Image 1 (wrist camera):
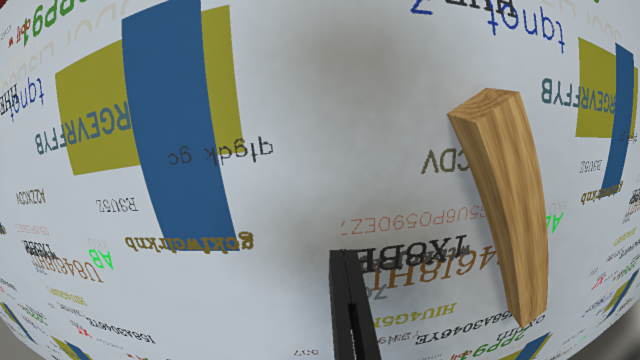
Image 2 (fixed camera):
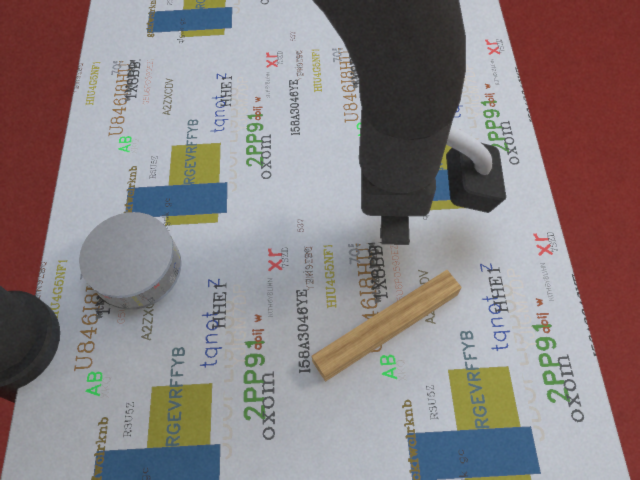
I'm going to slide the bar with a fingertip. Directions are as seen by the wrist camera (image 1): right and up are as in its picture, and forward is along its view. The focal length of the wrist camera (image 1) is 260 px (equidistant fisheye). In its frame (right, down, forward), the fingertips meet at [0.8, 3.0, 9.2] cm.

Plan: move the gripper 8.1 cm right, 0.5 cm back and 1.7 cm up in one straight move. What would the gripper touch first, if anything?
The bar
